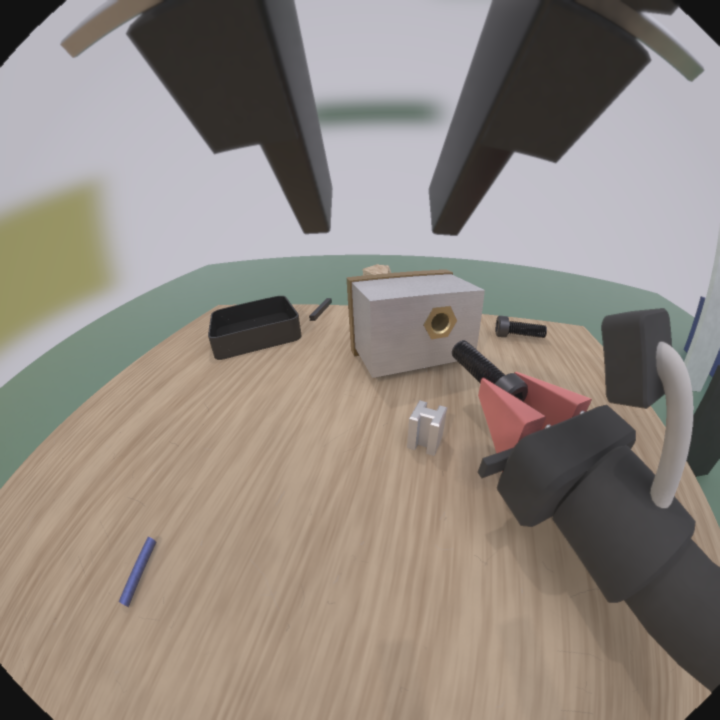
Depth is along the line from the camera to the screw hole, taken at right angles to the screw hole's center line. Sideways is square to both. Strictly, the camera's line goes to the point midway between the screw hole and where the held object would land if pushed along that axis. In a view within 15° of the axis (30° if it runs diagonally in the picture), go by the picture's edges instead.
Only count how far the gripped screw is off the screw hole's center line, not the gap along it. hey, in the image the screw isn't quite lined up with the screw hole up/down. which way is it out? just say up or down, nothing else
down
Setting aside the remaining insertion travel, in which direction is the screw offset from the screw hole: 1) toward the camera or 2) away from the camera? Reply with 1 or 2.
2
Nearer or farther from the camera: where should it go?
nearer
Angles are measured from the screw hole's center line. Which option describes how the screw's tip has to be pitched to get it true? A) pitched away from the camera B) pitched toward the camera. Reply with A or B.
A
